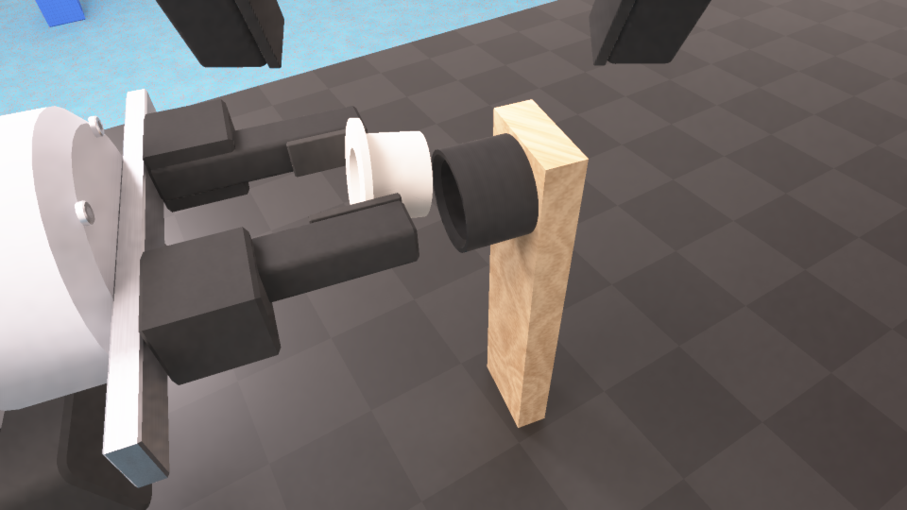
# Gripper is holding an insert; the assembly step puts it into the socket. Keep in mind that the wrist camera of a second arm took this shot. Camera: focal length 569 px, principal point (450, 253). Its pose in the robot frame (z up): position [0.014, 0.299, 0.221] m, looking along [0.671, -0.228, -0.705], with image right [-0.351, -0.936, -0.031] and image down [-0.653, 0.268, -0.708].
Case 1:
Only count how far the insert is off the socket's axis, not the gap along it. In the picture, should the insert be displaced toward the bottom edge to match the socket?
Yes
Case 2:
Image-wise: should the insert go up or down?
Down
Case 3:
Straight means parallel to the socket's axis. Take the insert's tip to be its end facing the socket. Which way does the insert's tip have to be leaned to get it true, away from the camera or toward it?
Toward
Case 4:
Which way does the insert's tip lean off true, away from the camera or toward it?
Away
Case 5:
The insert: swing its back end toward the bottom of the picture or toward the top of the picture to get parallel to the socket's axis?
down
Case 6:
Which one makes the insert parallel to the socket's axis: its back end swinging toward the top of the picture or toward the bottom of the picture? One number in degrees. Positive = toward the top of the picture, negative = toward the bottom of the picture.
-9.6
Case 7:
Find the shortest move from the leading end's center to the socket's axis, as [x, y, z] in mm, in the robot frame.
[-2.9, 0.0, -9.7]
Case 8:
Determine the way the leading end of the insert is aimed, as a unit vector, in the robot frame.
[-0.07, -0.98, -0.16]
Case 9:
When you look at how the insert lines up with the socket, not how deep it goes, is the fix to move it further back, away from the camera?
Yes
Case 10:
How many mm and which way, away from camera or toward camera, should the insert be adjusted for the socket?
4 mm away from the camera.
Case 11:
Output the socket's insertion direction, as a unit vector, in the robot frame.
[0.00, -1.00, 0.00]
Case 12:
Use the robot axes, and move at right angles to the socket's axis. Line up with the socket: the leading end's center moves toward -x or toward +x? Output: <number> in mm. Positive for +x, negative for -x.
-3
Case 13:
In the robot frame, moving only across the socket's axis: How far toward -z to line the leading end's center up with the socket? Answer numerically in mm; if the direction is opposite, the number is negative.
10
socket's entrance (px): (448, 201)
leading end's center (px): (420, 174)
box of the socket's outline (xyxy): [434, 161, 463, 241]
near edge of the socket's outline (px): (459, 200)
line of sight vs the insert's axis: 75.3 deg
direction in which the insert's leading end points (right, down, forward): [0.95, -0.11, 0.29]
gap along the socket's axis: 7 mm
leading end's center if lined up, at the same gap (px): (426, 207)
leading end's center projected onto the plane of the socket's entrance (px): (443, 168)
